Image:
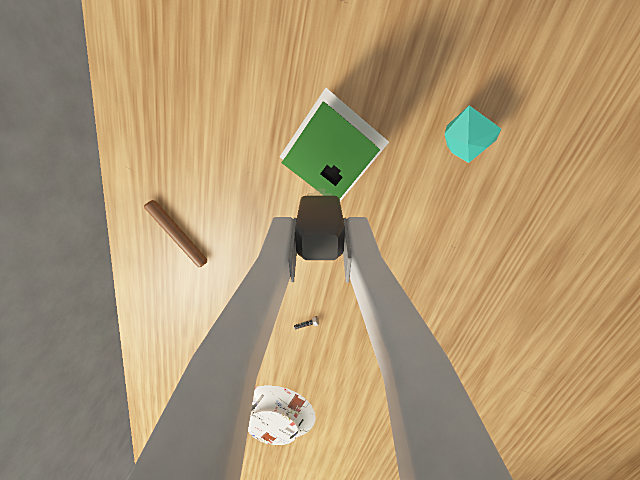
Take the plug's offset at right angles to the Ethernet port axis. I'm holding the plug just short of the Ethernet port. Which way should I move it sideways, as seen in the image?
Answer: Right.

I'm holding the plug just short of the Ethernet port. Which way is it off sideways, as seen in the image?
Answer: Left.

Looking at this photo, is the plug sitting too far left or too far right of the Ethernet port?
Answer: It's sitting too far left.

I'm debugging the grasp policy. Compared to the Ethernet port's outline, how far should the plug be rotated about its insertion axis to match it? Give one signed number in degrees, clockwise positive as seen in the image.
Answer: 36.9°

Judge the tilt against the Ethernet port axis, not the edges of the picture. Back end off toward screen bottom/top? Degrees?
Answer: Toward screen bottom, 4.2°

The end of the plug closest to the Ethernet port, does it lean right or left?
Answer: It leans left.

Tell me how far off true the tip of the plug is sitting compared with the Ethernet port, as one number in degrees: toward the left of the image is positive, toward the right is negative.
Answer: 5.3°

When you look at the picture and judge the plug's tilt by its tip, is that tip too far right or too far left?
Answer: The tip is too far left.

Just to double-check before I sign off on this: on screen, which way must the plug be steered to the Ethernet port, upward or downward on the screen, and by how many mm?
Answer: Upward, 4 mm
